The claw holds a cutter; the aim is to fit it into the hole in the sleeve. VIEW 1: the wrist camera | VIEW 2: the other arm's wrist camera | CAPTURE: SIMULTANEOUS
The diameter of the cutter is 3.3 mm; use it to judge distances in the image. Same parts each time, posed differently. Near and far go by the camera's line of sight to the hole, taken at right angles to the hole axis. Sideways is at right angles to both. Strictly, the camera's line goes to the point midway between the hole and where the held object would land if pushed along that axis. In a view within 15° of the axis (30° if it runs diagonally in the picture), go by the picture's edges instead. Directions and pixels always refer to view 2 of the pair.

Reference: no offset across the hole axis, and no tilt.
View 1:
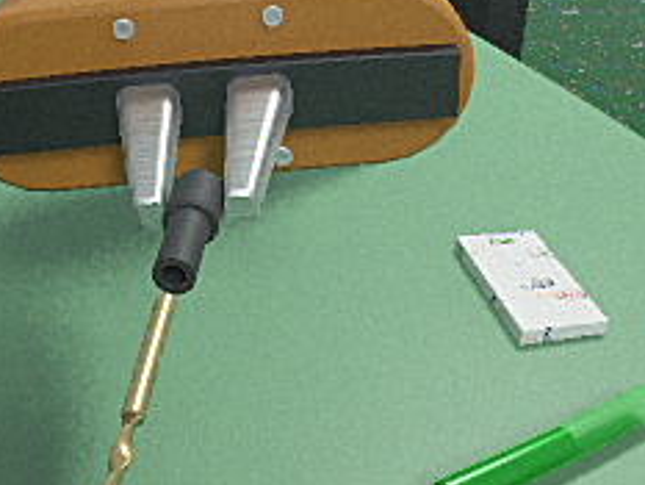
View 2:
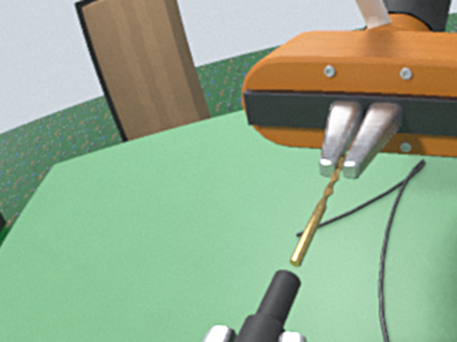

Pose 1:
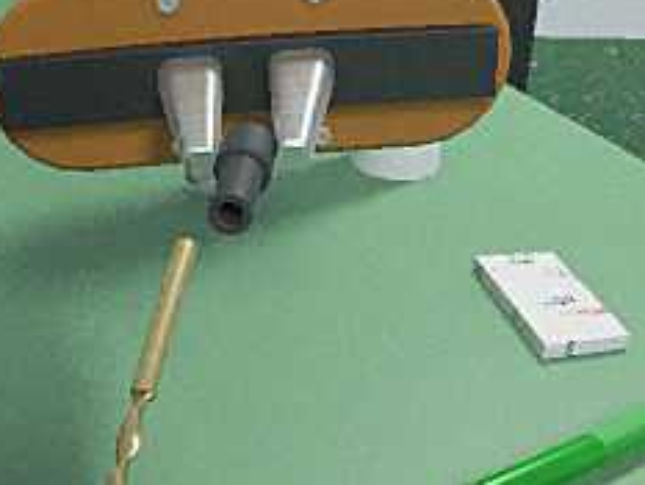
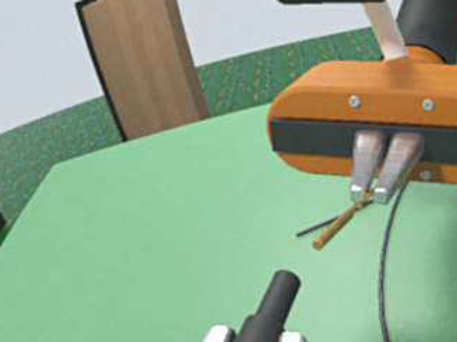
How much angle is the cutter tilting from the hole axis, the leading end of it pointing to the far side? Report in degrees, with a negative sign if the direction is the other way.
-14.1
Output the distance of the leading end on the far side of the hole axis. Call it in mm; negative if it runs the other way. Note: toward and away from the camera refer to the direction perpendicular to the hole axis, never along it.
-3.5
